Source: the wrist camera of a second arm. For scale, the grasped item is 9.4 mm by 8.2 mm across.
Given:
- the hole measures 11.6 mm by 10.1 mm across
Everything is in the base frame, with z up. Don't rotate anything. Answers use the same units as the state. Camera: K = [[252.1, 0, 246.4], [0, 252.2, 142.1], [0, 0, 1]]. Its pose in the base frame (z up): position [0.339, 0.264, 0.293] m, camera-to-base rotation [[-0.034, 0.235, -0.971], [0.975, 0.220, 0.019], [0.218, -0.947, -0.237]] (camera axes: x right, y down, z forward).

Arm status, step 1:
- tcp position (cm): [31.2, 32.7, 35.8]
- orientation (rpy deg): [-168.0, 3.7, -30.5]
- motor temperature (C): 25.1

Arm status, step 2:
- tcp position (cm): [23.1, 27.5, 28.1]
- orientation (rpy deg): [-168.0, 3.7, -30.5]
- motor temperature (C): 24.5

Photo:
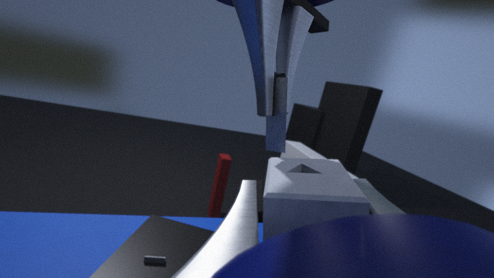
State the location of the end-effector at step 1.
[31.2, 32.7, 35.8]

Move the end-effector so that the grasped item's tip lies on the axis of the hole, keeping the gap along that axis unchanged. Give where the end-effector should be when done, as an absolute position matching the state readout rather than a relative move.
[25.5, 28.1, 28.2]
